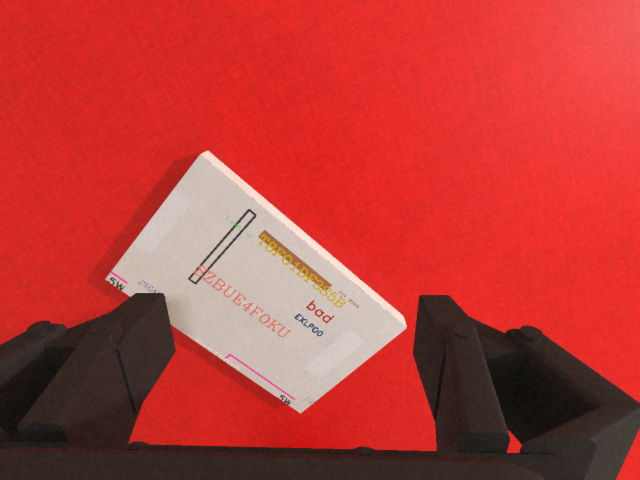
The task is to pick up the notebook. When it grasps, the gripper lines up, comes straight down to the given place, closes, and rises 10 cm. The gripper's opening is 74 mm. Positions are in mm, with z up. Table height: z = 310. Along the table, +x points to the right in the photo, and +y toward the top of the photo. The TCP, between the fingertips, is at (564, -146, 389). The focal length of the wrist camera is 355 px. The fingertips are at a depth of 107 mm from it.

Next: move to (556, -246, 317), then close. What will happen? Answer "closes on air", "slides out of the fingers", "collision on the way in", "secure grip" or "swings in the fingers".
slides out of the fingers
